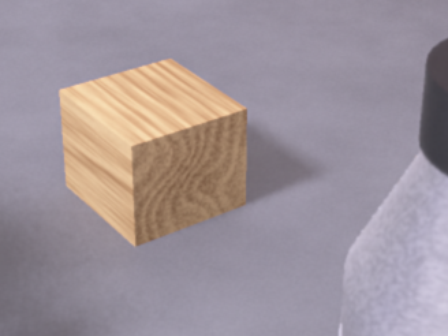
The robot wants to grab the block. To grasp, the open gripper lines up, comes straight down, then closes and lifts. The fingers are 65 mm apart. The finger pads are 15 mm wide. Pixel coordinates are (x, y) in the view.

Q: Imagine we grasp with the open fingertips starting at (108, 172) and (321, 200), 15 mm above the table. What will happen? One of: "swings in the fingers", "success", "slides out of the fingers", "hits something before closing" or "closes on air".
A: hits something before closing
